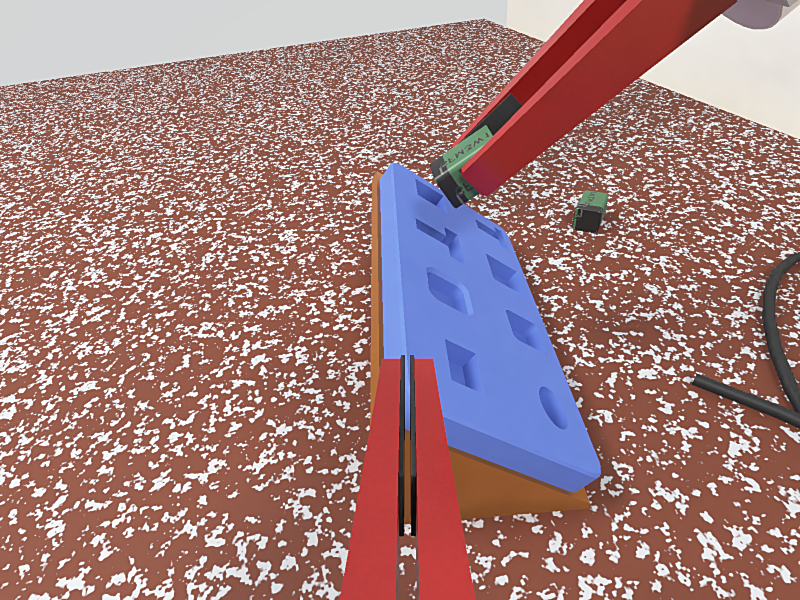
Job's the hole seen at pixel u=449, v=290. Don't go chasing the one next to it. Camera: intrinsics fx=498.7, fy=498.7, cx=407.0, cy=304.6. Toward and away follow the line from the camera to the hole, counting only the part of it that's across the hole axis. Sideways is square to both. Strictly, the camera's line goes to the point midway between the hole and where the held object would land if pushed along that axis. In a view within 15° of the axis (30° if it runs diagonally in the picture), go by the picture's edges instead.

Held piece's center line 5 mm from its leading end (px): [450, 180]
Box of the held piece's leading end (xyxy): [429, 163, 455, 209]
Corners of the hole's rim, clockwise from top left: [428, 266], [464, 286], [471, 315], [432, 295]
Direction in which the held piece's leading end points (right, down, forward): [-0.82, 0.49, 0.30]
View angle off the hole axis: 65°
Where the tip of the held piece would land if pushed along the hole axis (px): [401, 239]
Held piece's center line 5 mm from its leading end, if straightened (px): [448, 178]
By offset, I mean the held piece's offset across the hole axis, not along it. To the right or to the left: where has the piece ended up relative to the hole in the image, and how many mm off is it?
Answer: To the left, 35.8 mm
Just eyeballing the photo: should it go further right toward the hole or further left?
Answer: It should go further right.
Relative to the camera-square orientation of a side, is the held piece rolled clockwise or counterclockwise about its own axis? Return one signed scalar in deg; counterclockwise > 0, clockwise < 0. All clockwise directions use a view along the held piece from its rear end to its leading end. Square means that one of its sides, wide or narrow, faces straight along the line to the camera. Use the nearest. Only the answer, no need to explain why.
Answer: 27
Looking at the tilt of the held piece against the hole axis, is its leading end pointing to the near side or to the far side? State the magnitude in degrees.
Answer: 11° to the near side
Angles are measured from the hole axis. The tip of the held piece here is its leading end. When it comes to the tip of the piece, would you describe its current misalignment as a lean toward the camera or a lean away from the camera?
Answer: Toward
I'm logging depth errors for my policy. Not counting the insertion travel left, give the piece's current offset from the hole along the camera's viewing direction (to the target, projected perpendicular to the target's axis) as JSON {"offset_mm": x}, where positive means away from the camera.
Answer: {"offset_mm": 10.5}
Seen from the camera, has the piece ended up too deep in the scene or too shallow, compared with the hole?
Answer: Too deep
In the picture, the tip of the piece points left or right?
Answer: left
